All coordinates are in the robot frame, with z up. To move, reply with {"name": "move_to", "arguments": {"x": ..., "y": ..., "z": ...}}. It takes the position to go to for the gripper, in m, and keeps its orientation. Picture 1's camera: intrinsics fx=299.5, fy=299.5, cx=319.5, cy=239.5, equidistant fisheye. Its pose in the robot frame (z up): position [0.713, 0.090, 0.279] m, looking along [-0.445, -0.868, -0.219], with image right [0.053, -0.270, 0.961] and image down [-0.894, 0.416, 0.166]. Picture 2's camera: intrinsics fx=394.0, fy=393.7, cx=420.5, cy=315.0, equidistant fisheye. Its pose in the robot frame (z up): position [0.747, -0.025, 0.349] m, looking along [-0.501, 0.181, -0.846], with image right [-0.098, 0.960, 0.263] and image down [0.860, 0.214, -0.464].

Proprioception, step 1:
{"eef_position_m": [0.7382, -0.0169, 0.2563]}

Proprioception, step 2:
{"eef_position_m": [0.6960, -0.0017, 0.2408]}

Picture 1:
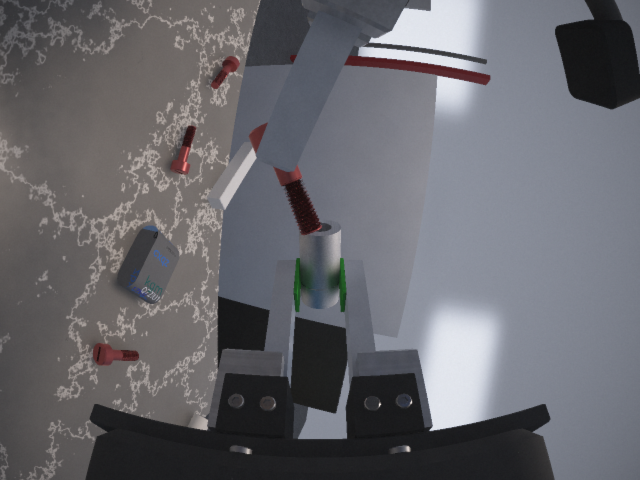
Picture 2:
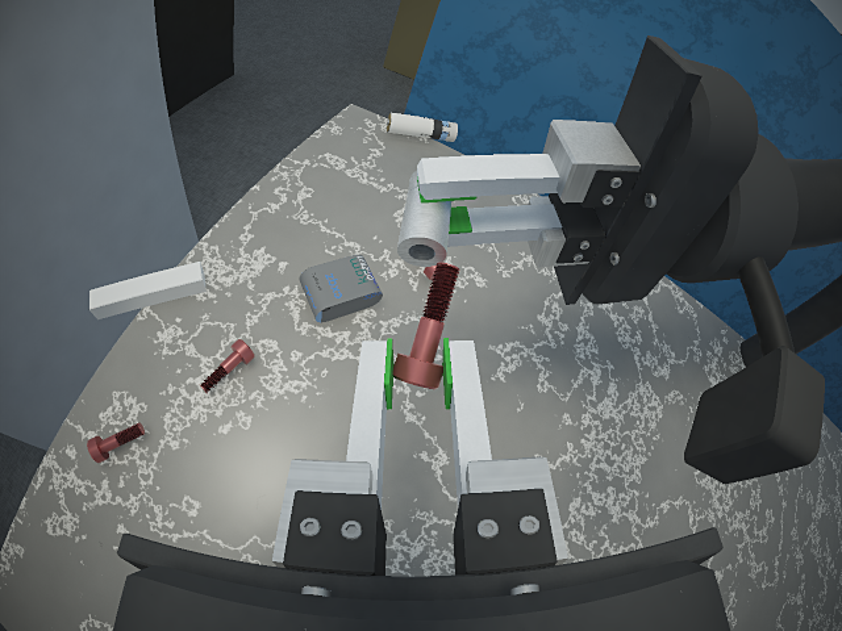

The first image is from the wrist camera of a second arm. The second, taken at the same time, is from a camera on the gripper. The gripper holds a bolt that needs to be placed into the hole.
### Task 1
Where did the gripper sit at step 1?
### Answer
[0.7382, -0.0169, 0.2563]

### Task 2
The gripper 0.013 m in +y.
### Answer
{"name": "move_to", "arguments": {"x": 0.6960, "y": 0.0113, "z": 0.2408}}
